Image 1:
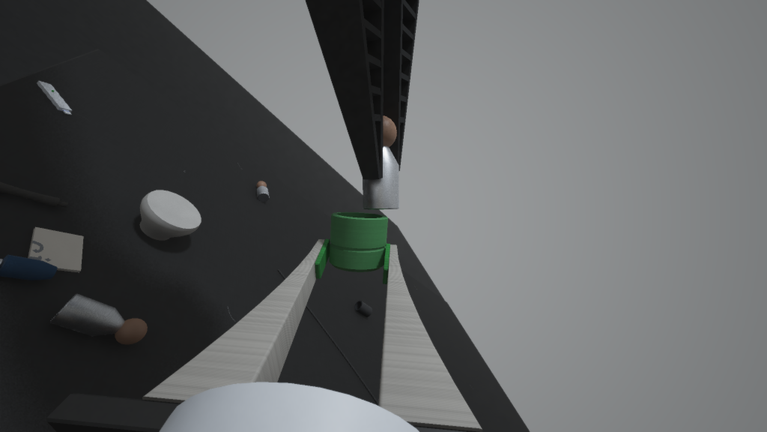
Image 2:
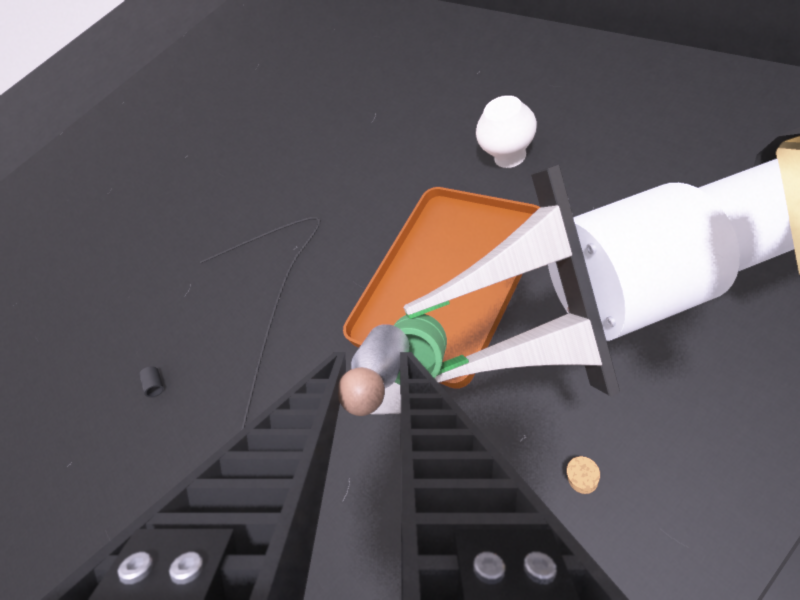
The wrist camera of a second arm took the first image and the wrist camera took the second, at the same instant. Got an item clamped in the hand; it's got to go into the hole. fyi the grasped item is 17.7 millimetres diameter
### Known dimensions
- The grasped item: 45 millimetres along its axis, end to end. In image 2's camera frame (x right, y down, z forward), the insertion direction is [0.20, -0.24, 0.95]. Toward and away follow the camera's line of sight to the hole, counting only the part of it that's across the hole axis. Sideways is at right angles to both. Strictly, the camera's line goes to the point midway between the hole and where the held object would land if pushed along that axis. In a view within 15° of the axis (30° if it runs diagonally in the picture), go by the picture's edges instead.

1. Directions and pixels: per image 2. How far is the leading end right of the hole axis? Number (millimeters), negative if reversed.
-10.7

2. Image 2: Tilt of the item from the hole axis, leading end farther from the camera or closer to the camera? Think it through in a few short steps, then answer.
Leading end at (388, 343)
30 mm back along its center line: (367, 380)
If it were straight, that would be at (369, 373)
The difference has a component of 7.3 px farther from the camera
At about 2.56 px/mm, that's 7.3 / 2.56 = 2.9 mm
Its tail end leans asin(2.9 / 30) = 6° that way, so its leading end points closer to the camera
Answer: closer

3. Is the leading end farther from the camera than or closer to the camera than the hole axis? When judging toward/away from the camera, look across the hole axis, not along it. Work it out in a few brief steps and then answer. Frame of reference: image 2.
Image 2: leading end at (388, 343), hole at (409, 358)
Image 1: leading end at (381, 209), hole at (360, 215)
Let g be the gap along the axis, d the offset away from image 2's camera, and s the offset to the right in image 2
s ≈ -10.7 mm
In image 2 it looks -1.8 mm out along the axis: 0.42 g + 0.91 d + 0.06 s = -1.8
In image 1 it looks 3.6 mm out along the axis: 0.99 g + 0.08 d - 0.07 s = 3.6
Solving: g = 3.1 mm, d = -2.7 mm
Answer: closer
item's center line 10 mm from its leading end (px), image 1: (380, 188)
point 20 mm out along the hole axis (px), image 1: (362, 172)
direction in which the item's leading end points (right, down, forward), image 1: [0.01, 1.00, 0.05]
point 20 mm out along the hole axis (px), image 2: (400, 378)
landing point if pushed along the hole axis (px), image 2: (390, 341)
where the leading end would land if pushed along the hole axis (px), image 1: (380, 215)
